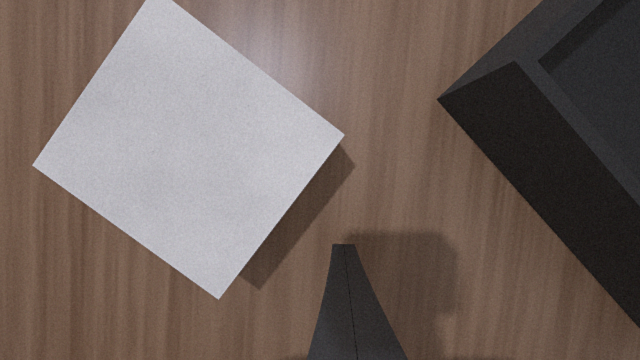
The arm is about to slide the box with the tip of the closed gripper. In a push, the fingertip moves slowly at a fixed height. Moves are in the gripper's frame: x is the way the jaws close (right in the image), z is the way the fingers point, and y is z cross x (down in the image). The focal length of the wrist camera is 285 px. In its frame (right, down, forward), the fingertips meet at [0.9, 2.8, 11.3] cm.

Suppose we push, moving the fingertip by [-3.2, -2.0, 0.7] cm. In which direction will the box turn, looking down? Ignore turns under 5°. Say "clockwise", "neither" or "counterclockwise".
neither
